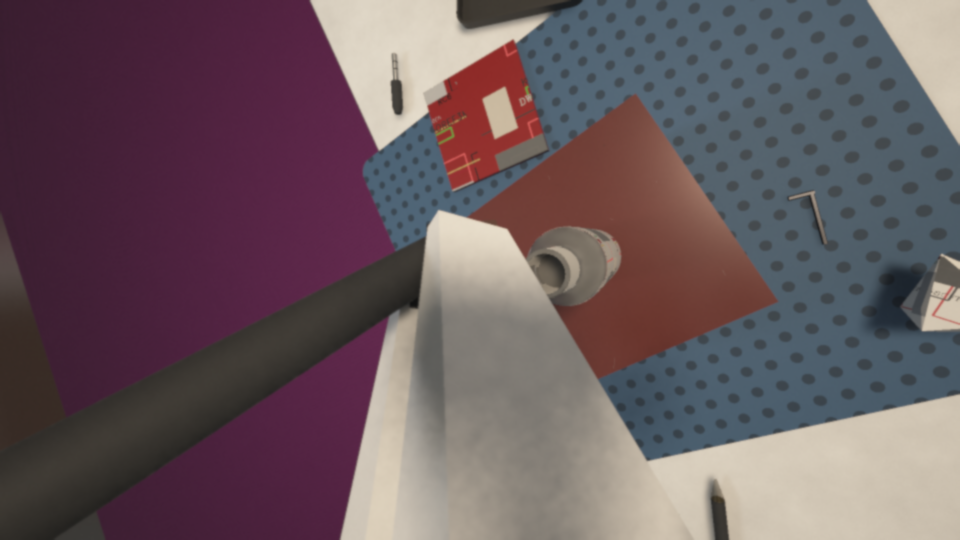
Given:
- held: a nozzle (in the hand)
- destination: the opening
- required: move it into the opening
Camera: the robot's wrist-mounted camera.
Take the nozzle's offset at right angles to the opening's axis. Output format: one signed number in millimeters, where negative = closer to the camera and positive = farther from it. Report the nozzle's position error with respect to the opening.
5.7

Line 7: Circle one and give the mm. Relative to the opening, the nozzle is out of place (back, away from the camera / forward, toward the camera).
Back, away from the camera, 5.7 mm

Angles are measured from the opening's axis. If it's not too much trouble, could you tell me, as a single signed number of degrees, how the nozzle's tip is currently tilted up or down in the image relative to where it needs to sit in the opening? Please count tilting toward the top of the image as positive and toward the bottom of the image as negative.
+18°

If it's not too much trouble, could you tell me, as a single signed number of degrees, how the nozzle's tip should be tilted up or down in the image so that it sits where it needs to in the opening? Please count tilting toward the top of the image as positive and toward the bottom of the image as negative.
-18°

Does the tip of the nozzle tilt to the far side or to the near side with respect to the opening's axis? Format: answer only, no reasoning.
Near side

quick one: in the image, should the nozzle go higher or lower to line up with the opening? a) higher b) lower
b

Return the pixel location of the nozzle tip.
(494, 223)

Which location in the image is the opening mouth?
(544, 273)

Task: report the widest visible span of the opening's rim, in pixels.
41

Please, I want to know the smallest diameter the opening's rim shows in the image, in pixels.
39

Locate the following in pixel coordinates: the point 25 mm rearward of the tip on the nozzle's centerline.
(434, 258)

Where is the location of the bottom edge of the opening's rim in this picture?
(547, 294)

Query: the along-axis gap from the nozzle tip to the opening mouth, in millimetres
25.2

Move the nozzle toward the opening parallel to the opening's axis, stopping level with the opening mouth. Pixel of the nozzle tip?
(522, 225)

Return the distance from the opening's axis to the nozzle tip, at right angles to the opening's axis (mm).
17.7
